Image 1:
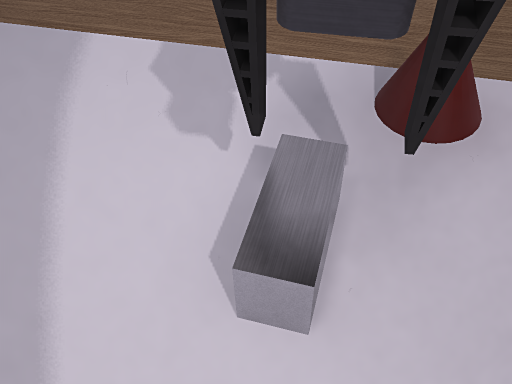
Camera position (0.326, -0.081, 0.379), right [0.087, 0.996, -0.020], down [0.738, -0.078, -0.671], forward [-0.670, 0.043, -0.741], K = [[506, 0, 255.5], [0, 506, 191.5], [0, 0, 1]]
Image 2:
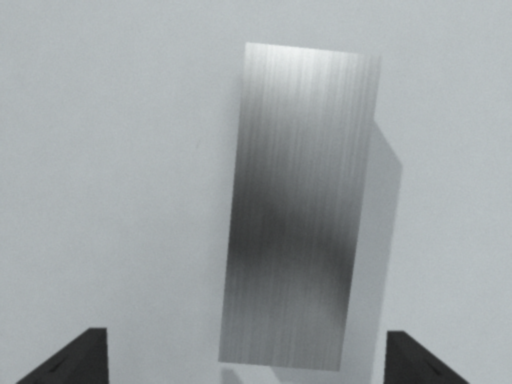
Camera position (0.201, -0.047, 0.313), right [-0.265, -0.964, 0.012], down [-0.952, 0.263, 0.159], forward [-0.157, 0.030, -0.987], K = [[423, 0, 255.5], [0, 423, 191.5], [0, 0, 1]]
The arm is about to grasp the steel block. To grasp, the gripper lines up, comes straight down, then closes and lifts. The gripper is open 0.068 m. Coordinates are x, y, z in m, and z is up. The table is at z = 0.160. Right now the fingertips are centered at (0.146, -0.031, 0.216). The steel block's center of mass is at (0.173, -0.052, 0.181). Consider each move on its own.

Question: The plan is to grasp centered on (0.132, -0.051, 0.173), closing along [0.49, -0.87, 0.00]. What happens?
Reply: It slips out as the fingers close.

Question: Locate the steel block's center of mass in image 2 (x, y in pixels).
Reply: (288, 203)

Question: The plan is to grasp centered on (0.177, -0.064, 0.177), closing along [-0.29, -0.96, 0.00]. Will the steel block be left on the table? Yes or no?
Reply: No

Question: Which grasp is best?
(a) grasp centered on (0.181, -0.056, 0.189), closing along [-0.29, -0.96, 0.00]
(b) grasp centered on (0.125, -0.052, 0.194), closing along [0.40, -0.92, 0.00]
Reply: (a)

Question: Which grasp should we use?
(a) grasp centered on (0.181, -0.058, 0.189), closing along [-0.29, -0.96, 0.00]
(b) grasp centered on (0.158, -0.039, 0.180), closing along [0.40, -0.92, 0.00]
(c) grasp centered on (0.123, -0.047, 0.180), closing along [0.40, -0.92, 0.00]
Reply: (a)

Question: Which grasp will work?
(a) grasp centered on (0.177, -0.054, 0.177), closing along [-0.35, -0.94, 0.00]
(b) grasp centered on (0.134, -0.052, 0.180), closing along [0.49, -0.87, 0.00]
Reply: (a)

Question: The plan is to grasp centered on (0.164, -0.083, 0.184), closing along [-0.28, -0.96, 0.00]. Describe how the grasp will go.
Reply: A finger hits the steel block on the way in.

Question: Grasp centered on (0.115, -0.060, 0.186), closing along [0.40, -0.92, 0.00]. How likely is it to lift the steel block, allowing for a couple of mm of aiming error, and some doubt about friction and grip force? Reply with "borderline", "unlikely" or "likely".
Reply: unlikely

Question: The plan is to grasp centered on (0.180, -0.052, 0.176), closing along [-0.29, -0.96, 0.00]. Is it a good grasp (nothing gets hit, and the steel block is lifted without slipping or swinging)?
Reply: Yes.

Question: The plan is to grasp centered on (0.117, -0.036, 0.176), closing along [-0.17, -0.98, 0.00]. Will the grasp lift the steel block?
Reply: No.

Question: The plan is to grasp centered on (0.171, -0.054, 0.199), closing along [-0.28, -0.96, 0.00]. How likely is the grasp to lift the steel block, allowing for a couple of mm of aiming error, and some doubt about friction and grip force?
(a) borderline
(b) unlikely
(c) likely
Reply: a
